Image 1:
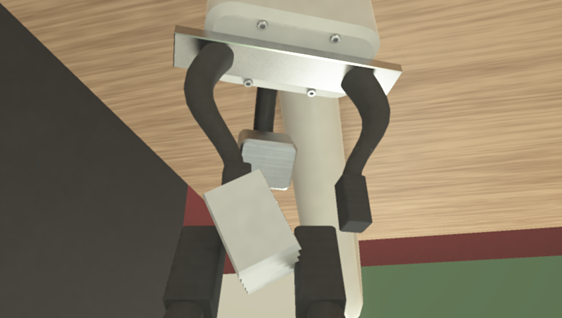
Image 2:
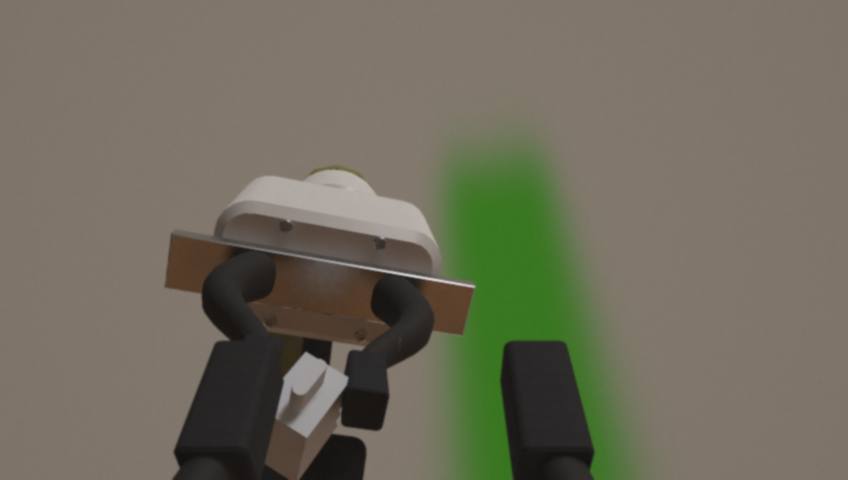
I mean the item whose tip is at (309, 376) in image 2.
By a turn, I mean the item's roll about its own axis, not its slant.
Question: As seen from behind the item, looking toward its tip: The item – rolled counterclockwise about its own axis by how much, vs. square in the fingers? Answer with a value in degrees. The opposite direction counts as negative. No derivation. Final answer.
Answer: 26
